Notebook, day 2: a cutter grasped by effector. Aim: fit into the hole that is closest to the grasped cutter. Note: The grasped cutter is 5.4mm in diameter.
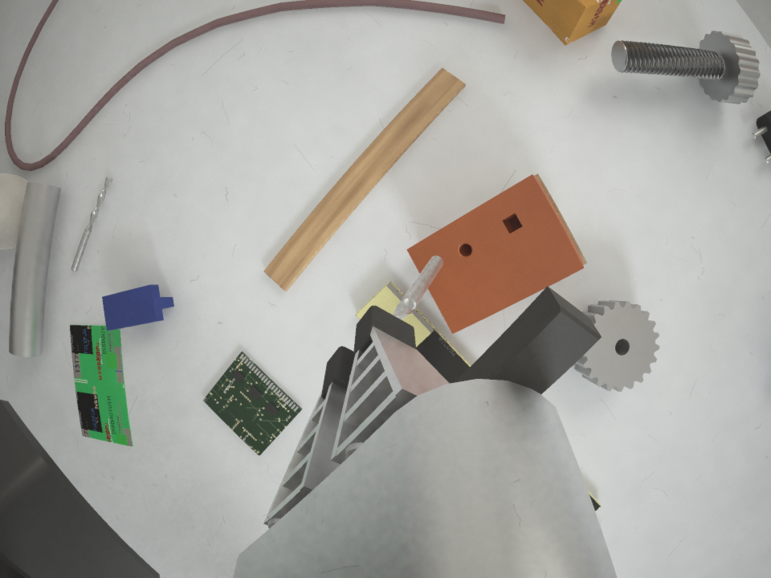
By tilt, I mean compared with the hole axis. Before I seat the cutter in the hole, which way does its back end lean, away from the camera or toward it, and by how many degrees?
Away from the camera, by 8 degrees.
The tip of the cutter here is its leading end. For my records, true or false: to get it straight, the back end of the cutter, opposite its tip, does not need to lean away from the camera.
True
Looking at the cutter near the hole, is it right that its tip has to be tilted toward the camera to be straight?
No
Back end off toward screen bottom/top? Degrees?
Toward screen bottom, 18°
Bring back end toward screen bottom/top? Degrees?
Toward screen top, 18°
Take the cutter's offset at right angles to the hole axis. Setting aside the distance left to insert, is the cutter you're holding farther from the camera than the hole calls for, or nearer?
Farther
